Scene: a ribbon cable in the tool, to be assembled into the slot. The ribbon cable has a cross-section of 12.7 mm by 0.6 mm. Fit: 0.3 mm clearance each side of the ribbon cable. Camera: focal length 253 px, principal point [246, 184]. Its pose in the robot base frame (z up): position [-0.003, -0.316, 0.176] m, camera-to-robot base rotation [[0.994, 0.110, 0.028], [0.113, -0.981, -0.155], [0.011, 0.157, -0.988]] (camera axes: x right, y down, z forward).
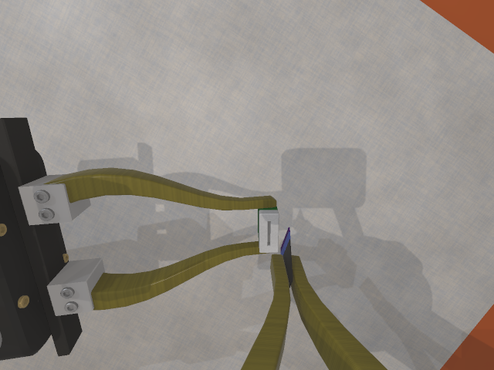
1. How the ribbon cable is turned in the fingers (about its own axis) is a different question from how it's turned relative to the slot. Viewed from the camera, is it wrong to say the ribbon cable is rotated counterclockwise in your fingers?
Yes
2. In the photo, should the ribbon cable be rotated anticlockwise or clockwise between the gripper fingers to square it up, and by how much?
It should be rotated 10° anticlockwise between the fingers.
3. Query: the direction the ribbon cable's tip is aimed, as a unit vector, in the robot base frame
[0.11, 0.23, -0.97]
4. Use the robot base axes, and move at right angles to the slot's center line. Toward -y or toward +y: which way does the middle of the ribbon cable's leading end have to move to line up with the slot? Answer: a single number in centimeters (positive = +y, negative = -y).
-0.10
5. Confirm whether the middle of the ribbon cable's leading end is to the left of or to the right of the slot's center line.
Right
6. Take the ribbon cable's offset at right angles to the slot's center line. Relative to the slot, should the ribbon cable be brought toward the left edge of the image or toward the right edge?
It should be brought toward the left edge.
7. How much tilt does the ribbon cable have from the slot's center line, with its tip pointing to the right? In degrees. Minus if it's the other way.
+8
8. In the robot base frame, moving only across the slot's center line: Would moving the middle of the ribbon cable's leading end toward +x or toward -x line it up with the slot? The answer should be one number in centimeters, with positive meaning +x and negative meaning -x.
-0.73
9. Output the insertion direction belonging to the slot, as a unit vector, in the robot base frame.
[0.00, 0.12, -0.99]
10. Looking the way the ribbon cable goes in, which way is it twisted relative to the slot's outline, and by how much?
Clockwise, 16°
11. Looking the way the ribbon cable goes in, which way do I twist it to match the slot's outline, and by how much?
Counterclockwise, 16°
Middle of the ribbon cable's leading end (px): [285, 238]
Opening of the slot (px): [269, 234]
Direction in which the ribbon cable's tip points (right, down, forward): [0.12, -0.37, 0.92]
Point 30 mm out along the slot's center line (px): [275, 269]
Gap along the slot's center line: 0.45 cm
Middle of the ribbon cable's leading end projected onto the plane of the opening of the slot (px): [283, 233]
